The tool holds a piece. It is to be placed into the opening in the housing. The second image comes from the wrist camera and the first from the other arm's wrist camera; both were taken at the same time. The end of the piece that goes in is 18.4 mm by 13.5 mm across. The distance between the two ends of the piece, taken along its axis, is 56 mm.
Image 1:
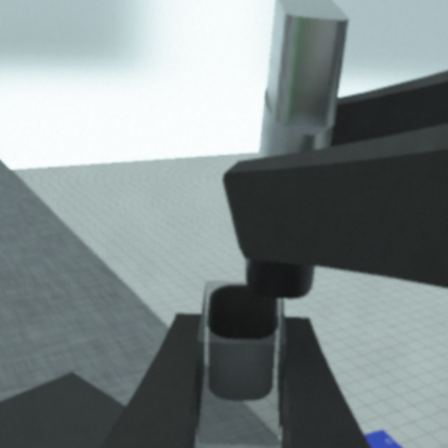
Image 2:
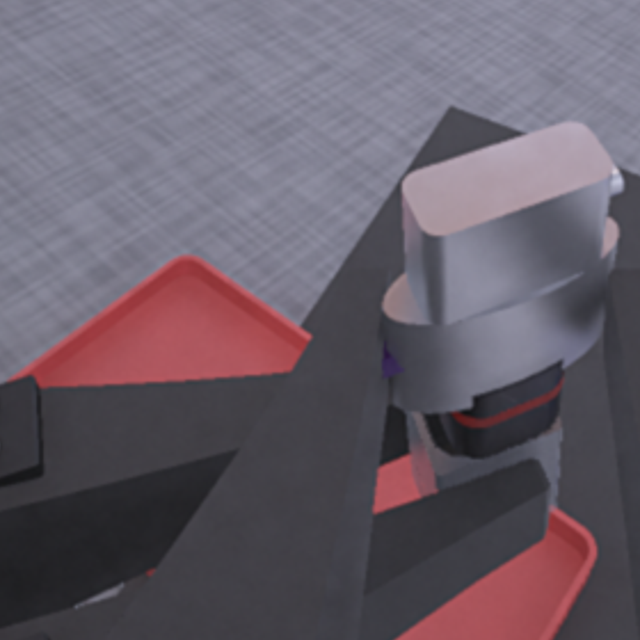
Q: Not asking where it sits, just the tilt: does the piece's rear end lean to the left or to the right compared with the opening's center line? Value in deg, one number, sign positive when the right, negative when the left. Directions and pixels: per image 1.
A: 3.2

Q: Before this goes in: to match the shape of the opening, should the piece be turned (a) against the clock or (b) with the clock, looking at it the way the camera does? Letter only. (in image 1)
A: b

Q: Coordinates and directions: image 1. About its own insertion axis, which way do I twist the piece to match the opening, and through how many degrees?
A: Clockwise, through 2.8 degrees.

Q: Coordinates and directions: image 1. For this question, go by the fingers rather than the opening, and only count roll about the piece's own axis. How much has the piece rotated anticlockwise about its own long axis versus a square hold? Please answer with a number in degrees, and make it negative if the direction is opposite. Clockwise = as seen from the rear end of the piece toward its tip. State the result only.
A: 24.8

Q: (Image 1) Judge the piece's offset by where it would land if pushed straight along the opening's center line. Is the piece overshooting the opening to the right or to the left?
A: right

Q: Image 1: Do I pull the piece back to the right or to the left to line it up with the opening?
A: left
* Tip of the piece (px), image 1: (277, 274)
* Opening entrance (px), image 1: (243, 310)
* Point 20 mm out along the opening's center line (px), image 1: (246, 226)
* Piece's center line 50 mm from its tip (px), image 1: (305, 35)
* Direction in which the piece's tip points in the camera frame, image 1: [-0.09, 0.93, 0.36]
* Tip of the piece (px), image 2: (498, 410)
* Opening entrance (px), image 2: (481, 406)
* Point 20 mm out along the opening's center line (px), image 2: (480, 333)
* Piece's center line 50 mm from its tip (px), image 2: (507, 204)
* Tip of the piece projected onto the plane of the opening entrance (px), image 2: (498, 441)
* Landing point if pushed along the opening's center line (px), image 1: (275, 310)

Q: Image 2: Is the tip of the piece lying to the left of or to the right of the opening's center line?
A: Right

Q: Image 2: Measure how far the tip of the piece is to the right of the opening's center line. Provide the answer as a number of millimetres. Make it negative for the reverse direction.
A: 2.7

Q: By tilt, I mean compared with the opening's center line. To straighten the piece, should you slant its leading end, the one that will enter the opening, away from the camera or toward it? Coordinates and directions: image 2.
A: toward
